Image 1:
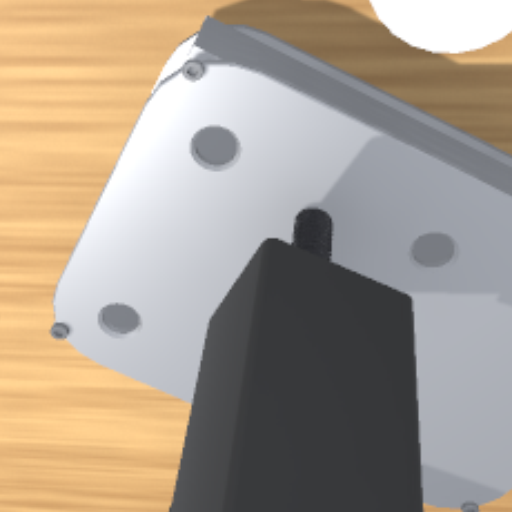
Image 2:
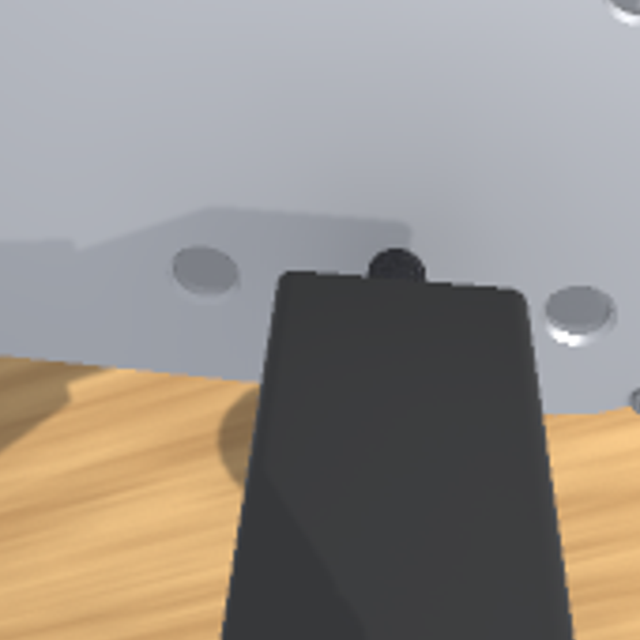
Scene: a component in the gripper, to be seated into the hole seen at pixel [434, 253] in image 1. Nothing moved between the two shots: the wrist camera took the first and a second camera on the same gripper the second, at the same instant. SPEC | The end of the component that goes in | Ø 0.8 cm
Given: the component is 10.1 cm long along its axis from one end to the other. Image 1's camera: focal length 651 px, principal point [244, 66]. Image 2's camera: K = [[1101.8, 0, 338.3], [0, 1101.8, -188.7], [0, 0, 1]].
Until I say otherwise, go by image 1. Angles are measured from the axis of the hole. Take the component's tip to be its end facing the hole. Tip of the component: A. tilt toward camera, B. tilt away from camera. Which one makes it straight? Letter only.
B
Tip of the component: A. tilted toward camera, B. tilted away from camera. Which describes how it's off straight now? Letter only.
A
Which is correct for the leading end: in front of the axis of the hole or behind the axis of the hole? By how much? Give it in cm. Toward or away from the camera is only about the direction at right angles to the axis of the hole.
in front, 1.27 cm
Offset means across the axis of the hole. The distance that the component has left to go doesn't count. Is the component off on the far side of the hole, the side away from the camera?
No
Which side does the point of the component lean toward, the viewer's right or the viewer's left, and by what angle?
The viewer's right, 7°
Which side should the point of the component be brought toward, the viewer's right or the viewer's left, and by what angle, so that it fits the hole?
The viewer's left, 7°
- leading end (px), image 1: [313, 220]
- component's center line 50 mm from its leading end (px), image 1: [292, 470]
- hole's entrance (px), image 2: [204, 276]
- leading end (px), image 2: [396, 273]
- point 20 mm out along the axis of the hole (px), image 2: [174, 401]
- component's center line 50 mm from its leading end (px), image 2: [391, 600]
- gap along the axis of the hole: 0.09 cm
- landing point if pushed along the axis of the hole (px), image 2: [396, 268]
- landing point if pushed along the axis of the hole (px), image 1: [313, 218]
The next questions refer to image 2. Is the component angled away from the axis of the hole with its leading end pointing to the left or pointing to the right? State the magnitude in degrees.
right, 1°
